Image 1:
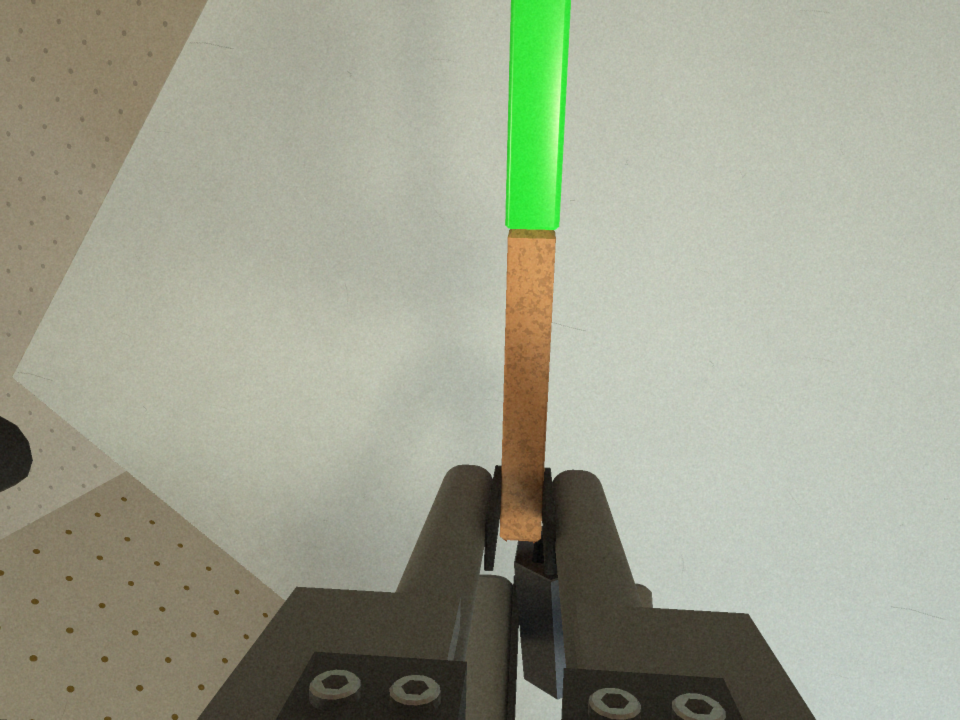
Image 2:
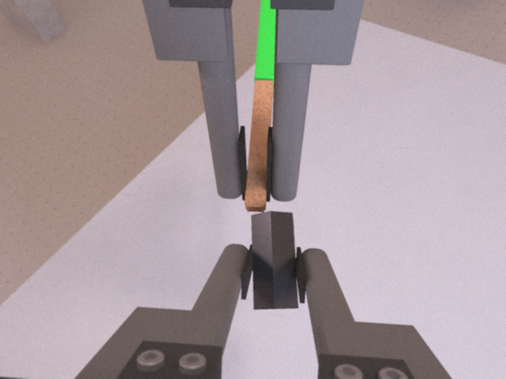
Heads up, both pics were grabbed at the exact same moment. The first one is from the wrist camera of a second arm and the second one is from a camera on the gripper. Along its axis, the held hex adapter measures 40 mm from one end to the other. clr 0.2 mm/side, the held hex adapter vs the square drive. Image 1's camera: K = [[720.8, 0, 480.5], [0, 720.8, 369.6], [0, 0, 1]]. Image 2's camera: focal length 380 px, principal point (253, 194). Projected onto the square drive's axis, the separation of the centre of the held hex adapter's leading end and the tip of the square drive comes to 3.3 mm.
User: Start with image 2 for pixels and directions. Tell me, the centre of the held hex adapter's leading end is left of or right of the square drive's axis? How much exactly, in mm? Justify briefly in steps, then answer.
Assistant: Leading end at (272, 216), square drive at (255, 209)
Gap along the axis ≈ 3.3 mm
Pushed straight on, it lands at (273, 209)
Its miss has a component of 17.9 px right
Scale that way ≈ 2.2 px/mm
Offset = 17.9 / 2.2 = 8.1 mm
Final answer: 8.1 mm right

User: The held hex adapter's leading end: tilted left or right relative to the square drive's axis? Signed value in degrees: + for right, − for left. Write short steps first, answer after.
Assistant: Leading end at (272, 216)
30 mm back along its center line: (275, 284)
If it were straight, that would be at (269, 283)
The difference has a component of 6.8 px right
At about 2.38 px/mm, that's 6.8 / 2.38 = 2.9 mm
Its rear end leans asin(2.9 / 30) = 6° that way, so its leading end points left
Final answer: -6

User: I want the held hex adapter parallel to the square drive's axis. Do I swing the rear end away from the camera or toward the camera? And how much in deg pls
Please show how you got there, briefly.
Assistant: Leading end at (272, 216)
30 mm back along its center line: (275, 284)
If it were straight, that would be at (269, 283)
The difference has a component of 1.9 px away from the camera
At about 0.48 px/mm, that's 1.9 / 0.48 = 4.0 mm
Its rear end leans asin(4.0 / 30) = 8° that way, so its leading end points toward the camera
Final answer: 8° toward

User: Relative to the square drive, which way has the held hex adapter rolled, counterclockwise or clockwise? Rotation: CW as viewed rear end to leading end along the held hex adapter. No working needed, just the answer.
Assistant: Counterclockwise

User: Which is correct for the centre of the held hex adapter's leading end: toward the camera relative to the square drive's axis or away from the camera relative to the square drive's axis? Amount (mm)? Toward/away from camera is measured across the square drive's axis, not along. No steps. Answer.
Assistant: 1.1 mm toward

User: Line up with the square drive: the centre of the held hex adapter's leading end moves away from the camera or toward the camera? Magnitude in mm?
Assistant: 1.1 mm away
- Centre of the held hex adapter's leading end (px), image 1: (554, 549)
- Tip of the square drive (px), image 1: (520, 533)
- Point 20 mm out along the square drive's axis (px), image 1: (517, 602)
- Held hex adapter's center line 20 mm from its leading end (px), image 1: (557, 610)
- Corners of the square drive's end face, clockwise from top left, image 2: (246, 205), (263, 206), (263, 212), (247, 212)
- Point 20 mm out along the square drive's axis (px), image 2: (252, 251)
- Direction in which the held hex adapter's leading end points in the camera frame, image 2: [-0.03, -0.96, 0.29]
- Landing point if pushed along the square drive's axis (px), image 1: (555, 537)

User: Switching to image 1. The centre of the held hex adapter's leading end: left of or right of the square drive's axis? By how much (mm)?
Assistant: 8.2 mm right

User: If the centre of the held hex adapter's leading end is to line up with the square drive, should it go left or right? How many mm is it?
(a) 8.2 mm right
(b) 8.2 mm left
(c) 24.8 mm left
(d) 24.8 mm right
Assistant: b
